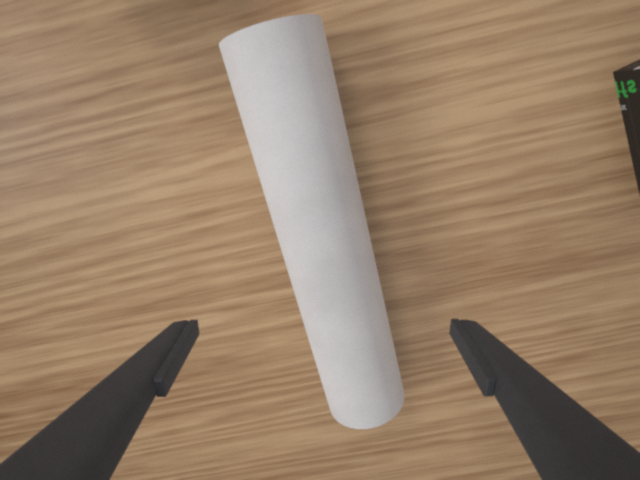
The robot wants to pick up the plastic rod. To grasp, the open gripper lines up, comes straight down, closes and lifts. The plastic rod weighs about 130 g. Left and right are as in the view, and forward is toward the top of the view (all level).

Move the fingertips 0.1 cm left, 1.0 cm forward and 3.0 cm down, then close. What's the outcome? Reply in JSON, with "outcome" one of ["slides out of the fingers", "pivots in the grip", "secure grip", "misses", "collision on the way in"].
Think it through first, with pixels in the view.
Open fingertips: [220, 256] and [424, 255]
Their height above the table: 3.1 cm
Way in: clear.
The fingers overlap it by 0.3 cm from their tips.
They meet a corner or a slope.
That's too steep for friction to hold.
Answer: {"outcome": "slides out of the fingers"}
